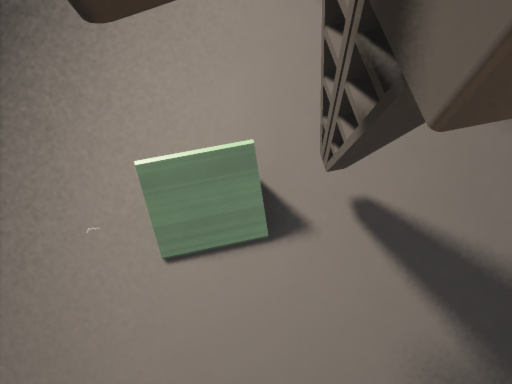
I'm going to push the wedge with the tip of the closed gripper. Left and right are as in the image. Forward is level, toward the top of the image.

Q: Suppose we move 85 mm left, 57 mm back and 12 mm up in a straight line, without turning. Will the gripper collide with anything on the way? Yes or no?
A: No
